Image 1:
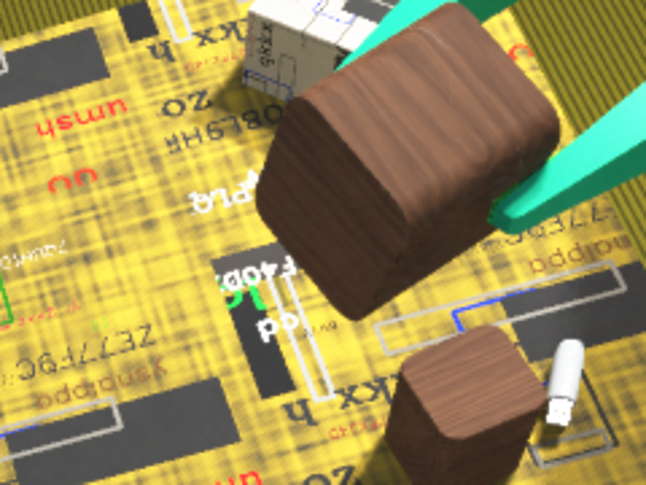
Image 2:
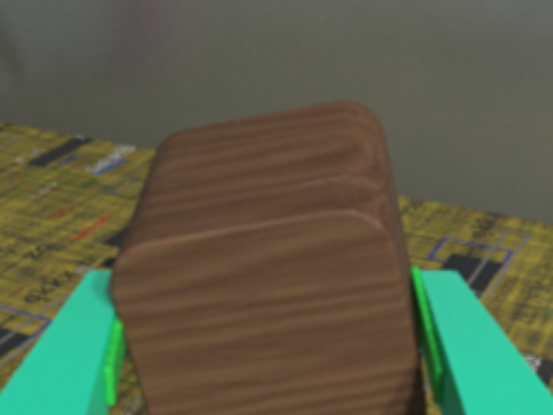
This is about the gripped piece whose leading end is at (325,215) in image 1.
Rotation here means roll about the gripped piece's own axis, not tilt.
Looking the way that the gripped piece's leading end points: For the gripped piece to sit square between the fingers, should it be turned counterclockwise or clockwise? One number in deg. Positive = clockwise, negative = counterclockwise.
13
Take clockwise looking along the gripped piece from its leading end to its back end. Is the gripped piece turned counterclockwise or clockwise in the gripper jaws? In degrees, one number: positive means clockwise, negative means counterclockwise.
13
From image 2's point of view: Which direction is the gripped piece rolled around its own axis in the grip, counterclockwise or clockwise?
Counterclockwise
